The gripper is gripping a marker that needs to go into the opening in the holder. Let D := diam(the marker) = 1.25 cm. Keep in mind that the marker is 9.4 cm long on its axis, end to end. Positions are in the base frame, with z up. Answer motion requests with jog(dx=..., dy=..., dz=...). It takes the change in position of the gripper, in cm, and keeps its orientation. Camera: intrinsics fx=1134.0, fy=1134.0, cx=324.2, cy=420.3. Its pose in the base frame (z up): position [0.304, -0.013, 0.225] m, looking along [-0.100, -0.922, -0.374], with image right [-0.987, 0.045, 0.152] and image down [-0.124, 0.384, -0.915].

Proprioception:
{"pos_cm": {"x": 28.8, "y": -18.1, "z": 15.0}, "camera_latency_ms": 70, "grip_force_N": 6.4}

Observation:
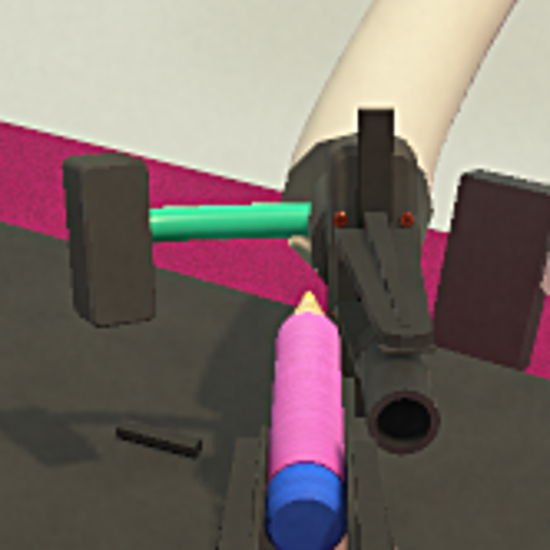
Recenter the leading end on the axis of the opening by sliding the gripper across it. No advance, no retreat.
jog(dx=-2.8, dy=-0.3, dz=-3.1)
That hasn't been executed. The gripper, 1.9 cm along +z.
jog(dx=0.0, dy=0.0, dz=1.9)
